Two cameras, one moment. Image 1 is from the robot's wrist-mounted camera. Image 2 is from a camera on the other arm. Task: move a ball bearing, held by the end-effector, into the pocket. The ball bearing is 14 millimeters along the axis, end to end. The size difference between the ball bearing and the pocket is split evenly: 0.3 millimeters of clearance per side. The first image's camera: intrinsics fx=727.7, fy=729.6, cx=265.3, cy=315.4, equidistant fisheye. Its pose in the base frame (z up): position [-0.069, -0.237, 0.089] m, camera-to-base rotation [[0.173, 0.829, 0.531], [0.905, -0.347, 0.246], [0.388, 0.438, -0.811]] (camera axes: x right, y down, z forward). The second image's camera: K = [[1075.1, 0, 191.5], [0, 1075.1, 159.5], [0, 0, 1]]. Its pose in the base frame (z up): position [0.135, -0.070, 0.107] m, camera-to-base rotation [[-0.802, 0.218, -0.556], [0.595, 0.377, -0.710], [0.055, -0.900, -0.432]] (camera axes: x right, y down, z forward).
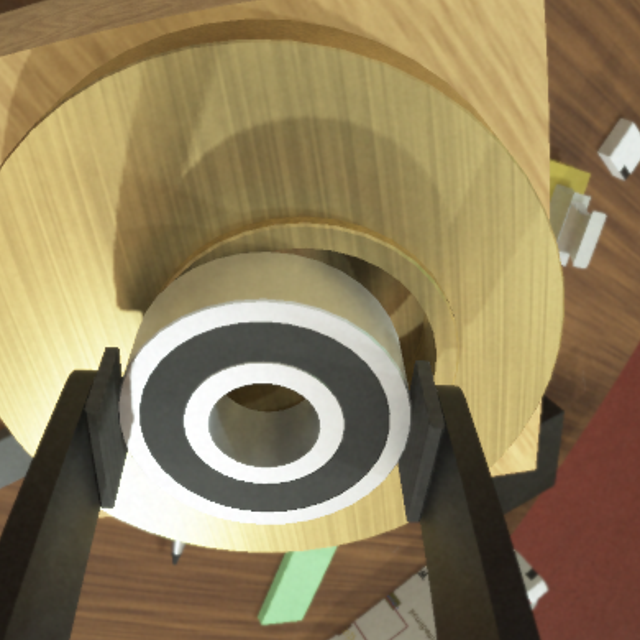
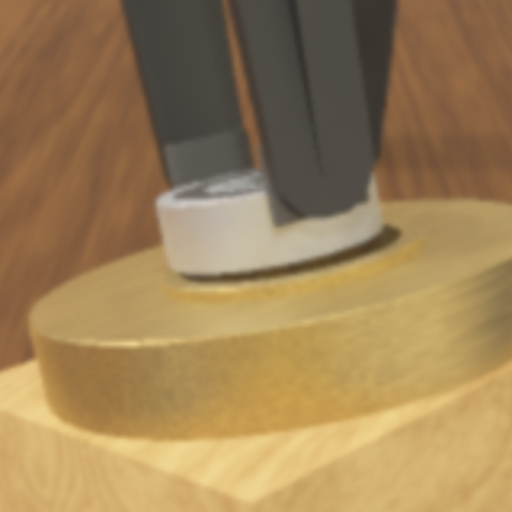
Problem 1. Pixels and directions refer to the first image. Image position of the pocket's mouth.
(301, 369)

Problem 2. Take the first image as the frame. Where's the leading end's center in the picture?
(267, 372)

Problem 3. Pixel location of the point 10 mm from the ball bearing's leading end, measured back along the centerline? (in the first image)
(264, 411)

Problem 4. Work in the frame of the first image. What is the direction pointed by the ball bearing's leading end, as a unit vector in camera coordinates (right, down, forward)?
[0.04, -0.54, 0.84]

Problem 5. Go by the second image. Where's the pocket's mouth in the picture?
(289, 251)

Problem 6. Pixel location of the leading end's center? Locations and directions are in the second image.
(275, 244)

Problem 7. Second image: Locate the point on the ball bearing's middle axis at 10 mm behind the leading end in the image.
(265, 196)

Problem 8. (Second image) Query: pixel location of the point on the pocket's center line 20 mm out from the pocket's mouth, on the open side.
(270, 154)

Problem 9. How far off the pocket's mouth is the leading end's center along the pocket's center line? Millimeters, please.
1.0 mm

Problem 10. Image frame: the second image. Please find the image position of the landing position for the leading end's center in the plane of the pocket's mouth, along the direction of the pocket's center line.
(276, 248)

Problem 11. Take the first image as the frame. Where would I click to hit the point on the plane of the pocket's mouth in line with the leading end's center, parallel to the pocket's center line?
(267, 368)

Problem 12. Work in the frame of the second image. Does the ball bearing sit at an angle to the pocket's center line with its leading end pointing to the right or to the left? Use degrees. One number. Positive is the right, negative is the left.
0

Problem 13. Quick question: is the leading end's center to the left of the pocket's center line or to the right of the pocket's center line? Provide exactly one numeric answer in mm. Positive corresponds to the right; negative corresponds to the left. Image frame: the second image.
-2.6

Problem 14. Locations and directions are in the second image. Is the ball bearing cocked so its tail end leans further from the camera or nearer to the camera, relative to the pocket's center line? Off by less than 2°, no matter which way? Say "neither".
neither

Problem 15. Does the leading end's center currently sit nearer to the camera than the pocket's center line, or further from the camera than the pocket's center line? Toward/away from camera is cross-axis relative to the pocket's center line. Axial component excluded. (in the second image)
further
